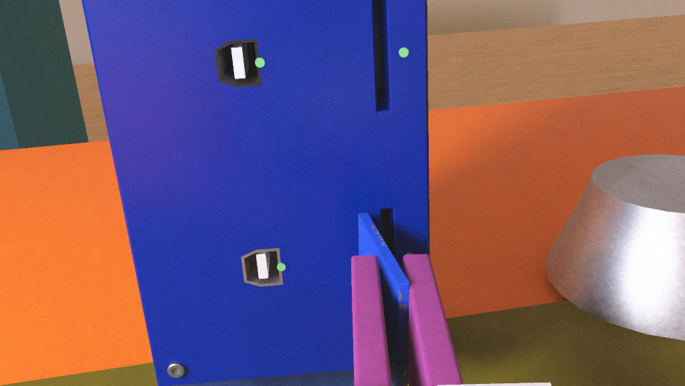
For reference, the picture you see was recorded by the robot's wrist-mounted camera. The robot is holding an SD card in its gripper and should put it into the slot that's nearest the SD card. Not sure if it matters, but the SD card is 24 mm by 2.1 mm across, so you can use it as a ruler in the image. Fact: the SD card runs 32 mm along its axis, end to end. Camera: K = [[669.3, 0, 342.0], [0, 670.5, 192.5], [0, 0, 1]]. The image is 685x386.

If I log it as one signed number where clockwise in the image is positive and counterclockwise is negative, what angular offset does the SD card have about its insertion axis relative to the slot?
1.8°
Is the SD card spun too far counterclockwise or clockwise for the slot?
Clockwise
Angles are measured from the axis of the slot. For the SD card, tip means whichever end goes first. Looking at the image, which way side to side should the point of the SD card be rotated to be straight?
Right
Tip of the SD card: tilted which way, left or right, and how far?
8.2° to the left
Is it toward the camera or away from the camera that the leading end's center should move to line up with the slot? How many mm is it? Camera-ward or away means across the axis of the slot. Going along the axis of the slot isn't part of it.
1.9 mm away
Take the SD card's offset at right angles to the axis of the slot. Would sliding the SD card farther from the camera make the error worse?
No
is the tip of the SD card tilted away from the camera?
no
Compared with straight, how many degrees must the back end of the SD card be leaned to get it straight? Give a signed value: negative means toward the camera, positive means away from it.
-2.3°
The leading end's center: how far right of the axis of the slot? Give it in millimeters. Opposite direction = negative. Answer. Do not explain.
-6.0
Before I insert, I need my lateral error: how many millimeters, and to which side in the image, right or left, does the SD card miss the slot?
6.0 mm, left
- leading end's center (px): (363, 260)
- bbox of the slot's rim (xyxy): [381, 209, 396, 303]
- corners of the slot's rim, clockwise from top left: (381, 210), (393, 209), (396, 302), (385, 303)
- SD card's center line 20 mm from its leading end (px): (386, 306)
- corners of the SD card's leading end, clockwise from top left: (357, 213), (367, 212), (368, 304), (359, 305)
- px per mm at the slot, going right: 4.3
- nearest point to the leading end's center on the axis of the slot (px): (390, 261)
